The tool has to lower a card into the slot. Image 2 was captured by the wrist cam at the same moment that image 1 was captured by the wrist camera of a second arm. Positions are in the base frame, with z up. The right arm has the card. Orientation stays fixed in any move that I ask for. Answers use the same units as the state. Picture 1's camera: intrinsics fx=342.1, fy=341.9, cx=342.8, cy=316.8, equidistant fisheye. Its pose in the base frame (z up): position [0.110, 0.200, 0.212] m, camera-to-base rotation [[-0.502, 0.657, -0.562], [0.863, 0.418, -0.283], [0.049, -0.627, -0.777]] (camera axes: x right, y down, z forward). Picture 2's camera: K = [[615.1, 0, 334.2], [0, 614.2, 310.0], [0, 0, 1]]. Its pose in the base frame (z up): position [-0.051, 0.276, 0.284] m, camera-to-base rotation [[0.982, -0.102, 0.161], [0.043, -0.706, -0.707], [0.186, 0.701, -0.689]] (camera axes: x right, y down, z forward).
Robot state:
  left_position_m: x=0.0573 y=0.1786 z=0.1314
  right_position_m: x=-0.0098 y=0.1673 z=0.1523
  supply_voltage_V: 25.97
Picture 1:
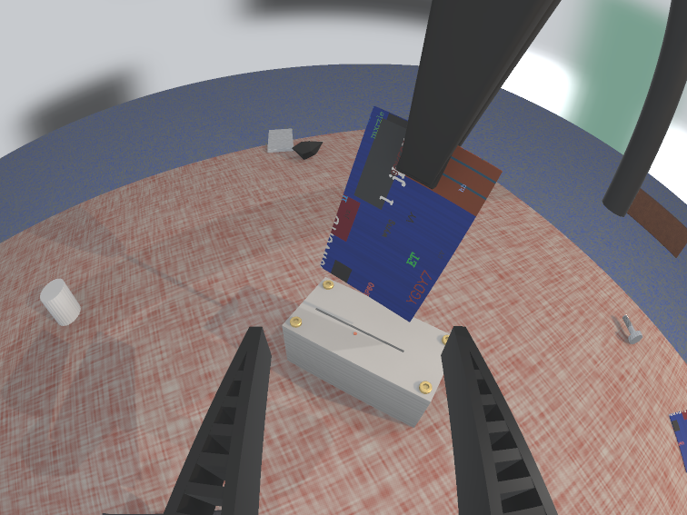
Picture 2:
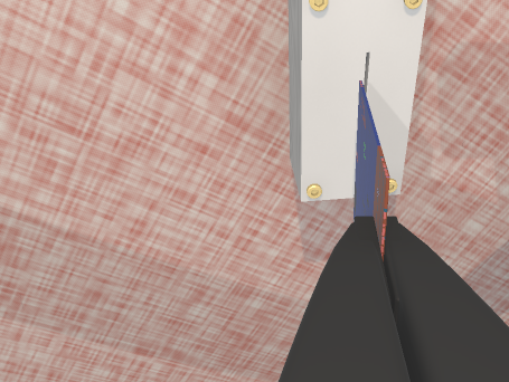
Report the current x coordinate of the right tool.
-0.0098

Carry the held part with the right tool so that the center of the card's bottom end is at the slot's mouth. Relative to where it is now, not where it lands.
x=0.0066 y=0.0022 z=-0.0210

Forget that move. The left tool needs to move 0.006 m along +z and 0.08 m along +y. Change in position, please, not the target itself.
x=0.0000 y=0.0800 z=0.0060
